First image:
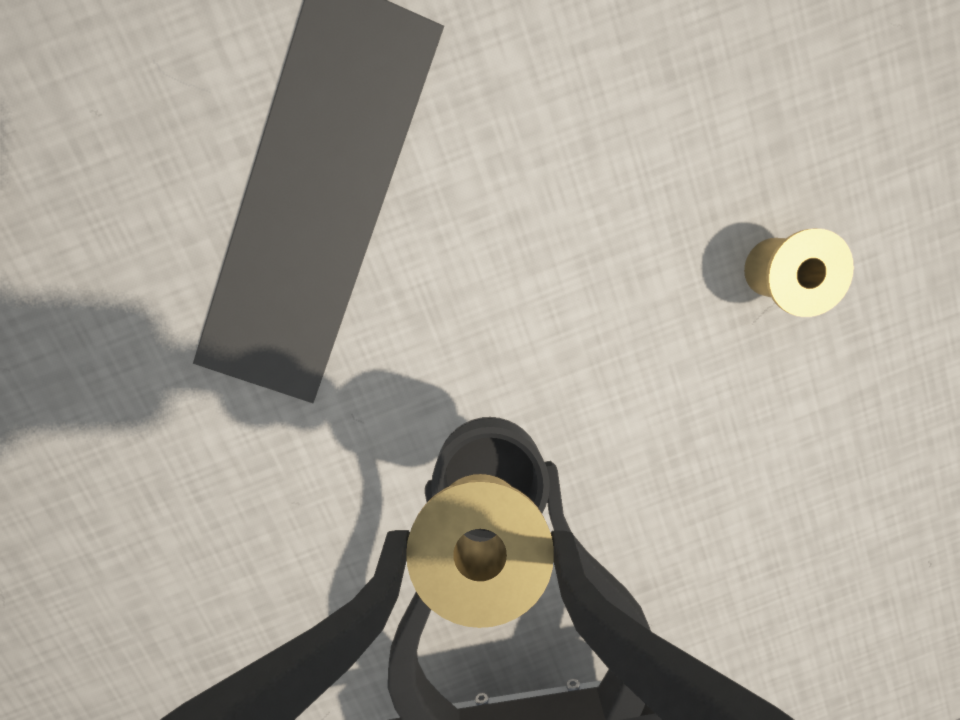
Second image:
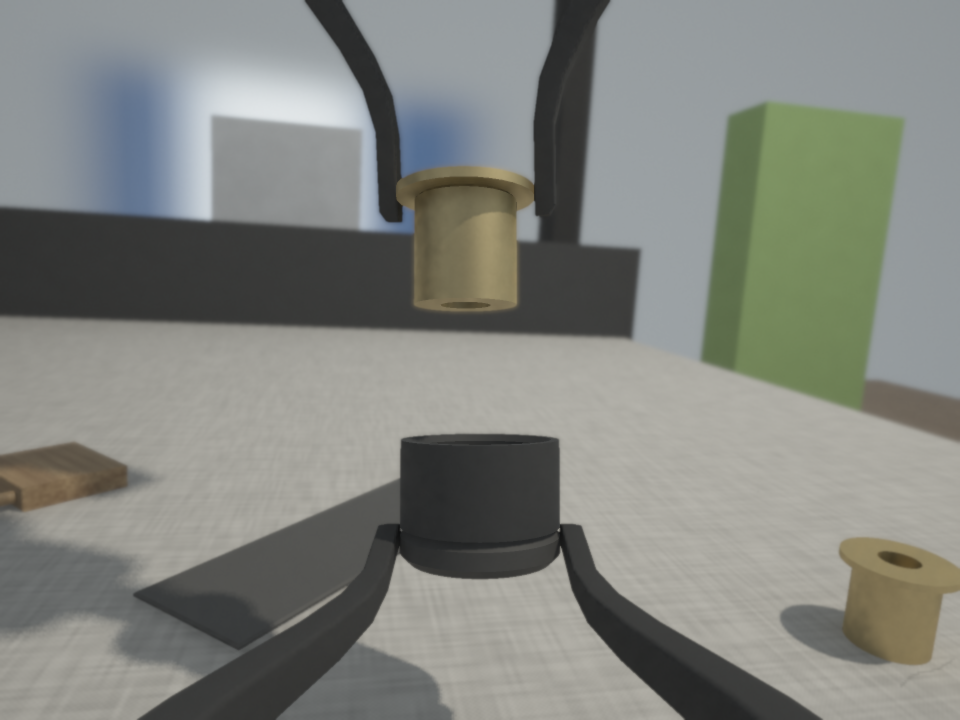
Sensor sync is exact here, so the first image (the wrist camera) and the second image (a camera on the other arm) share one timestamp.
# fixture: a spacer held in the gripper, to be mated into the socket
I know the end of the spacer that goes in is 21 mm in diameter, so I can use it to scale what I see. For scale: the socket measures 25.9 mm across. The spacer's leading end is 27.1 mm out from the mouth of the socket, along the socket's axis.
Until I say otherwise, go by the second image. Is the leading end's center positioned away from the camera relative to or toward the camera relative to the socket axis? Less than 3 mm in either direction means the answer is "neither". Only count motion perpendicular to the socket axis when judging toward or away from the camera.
neither
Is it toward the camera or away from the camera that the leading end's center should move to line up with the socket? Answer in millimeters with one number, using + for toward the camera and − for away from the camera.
-0.9
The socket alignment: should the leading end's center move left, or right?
Right
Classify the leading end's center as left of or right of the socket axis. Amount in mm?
3.0 mm left
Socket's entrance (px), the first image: (490, 485)
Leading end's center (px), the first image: (480, 519)
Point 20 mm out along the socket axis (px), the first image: (491, 505)
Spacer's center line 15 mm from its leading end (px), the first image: (480, 540)
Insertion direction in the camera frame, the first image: [0.00, -0.04, 1.00]
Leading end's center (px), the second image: (465, 305)
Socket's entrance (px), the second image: (480, 438)
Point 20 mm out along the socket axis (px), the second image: (480, 340)
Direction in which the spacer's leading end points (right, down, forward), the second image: [0.00, 1.00, -0.05]
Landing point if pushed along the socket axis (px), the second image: (465, 439)
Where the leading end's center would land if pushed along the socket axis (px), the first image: (480, 491)
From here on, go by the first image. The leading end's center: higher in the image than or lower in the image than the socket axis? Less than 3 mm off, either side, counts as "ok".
ok
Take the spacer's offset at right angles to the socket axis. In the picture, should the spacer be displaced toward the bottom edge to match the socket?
No
